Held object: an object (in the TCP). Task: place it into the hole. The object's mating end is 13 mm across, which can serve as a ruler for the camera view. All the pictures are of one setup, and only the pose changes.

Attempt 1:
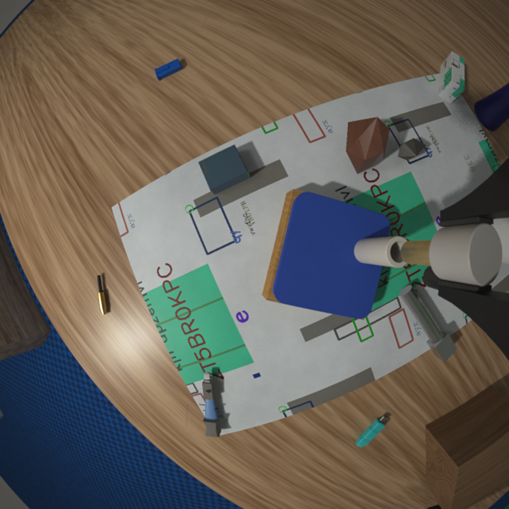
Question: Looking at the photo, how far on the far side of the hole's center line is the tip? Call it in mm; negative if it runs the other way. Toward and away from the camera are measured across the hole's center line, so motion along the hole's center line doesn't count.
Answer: 0.0

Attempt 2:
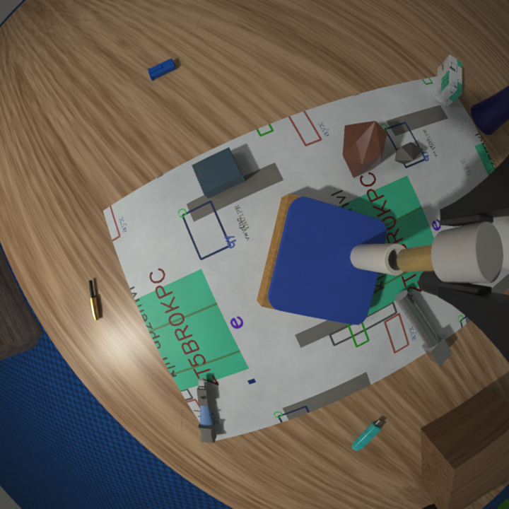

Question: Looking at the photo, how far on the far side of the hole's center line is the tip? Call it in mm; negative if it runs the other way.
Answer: -1.5

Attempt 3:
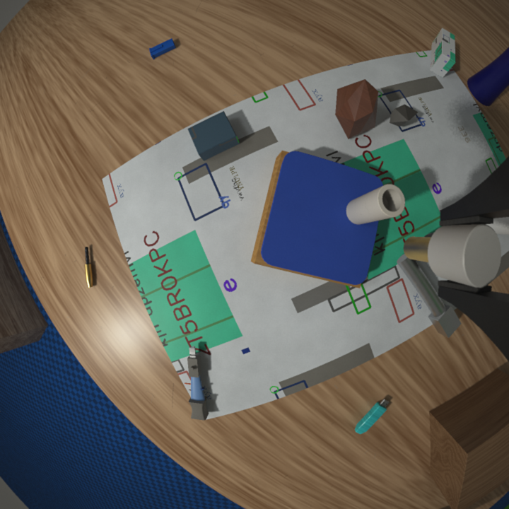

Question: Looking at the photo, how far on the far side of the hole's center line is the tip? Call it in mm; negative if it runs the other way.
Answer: +7.5

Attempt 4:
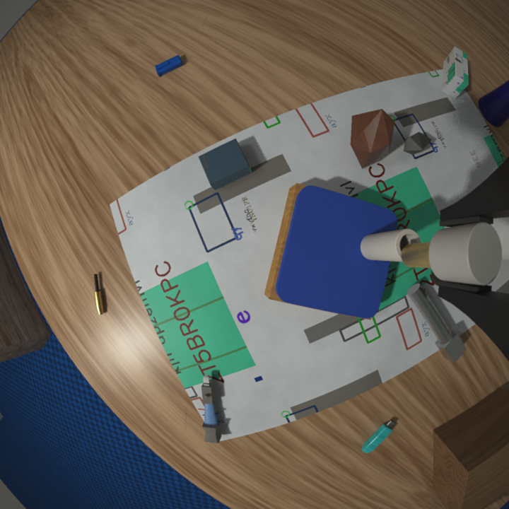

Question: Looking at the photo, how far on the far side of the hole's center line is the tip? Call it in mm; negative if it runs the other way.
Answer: -0.3

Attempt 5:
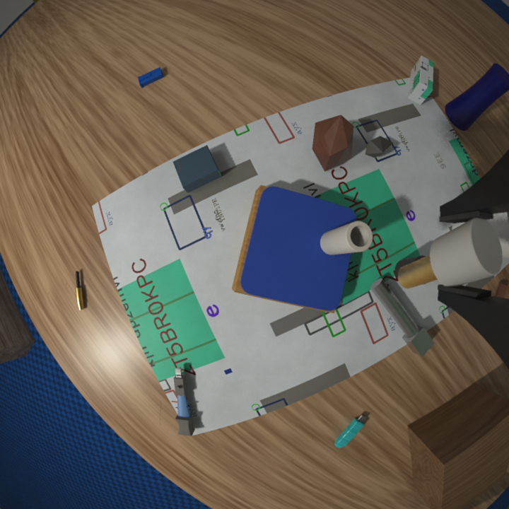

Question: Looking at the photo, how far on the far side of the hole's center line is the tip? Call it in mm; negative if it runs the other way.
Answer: +17.0
